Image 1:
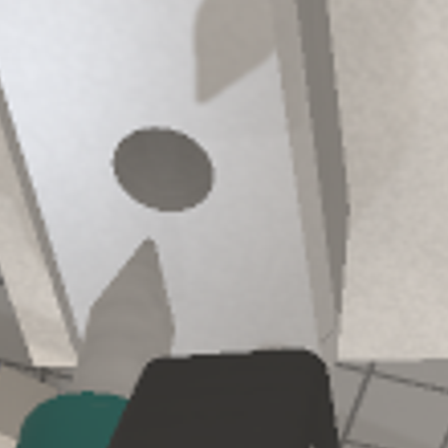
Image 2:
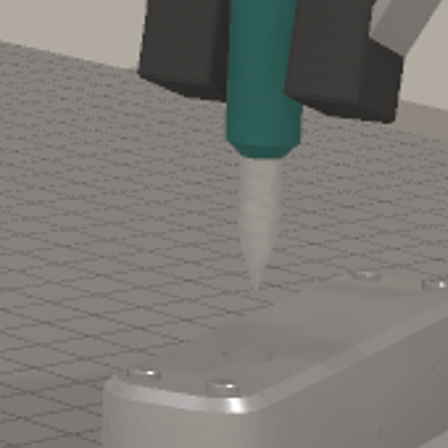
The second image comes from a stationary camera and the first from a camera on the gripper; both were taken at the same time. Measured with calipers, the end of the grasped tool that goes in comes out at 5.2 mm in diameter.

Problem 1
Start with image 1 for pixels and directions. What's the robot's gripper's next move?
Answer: It's lined up and straight, so push it straight in.
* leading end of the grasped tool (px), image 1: (149, 243)
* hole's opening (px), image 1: (163, 170)
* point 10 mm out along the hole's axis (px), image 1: (142, 263)
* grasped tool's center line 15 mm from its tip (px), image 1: (113, 405)
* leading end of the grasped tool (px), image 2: (255, 288)
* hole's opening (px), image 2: (248, 355)
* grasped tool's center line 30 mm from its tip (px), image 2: (267, 46)
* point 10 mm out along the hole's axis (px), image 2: (252, 277)
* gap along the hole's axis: 8 mm
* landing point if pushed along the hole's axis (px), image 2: (251, 354)
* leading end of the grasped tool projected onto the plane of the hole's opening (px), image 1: (166, 165)
